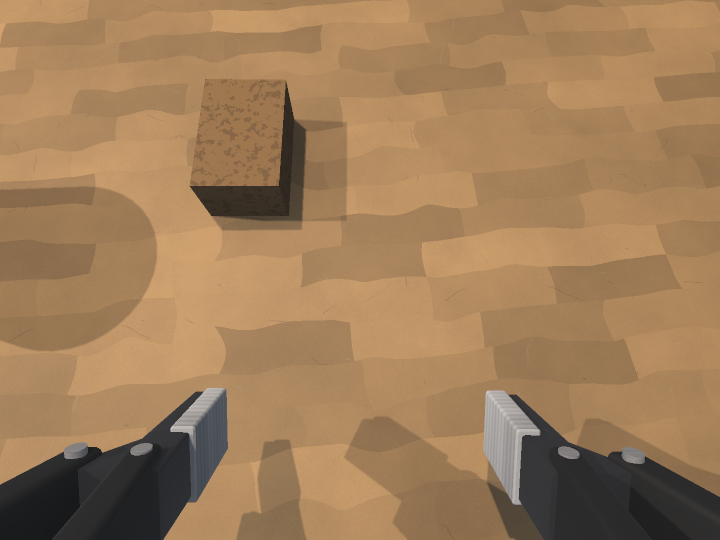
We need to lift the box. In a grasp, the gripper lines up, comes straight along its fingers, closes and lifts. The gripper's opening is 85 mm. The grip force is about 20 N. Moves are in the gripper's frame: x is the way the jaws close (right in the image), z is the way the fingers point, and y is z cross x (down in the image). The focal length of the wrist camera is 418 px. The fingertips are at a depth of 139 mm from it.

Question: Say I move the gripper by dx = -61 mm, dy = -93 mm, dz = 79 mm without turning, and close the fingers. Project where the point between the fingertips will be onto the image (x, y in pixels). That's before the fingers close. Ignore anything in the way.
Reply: (236, 164)

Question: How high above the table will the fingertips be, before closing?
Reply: 19 mm

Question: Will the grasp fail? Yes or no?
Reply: No

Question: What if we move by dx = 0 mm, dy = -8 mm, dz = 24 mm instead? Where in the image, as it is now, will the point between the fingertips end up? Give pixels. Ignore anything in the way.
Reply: (356, 372)

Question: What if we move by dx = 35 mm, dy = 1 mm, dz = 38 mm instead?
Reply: (439, 382)

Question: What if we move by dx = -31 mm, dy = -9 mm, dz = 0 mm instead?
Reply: (261, 394)

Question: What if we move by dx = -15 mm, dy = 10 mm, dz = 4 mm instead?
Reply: (311, 442)

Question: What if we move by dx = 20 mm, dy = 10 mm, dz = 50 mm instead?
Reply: (399, 391)

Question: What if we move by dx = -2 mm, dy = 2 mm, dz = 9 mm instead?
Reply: (350, 414)

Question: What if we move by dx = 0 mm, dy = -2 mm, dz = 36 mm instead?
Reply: (356, 375)
